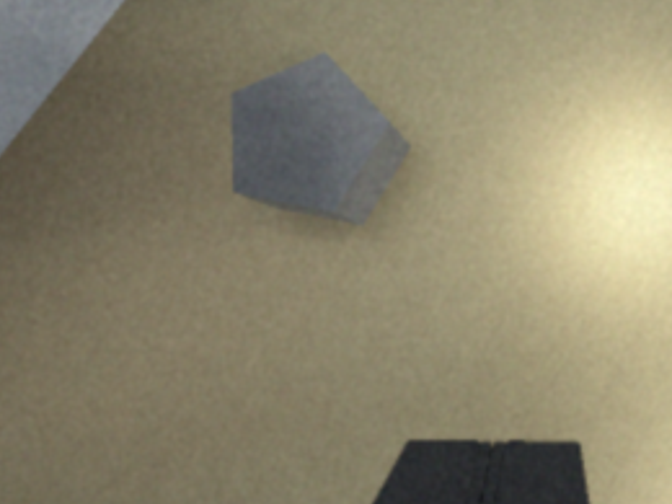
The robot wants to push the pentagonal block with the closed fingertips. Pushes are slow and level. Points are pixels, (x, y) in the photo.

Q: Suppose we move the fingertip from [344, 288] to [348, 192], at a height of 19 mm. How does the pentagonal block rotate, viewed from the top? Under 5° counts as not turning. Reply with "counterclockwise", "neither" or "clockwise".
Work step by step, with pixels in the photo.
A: In the photo, it goes mostly up.
The center of mass is at [319, 145].
The push's line passes right of the center of mass.
Pushing up, right of the center of mass, turns it counterclockwise.
Answer: counterclockwise
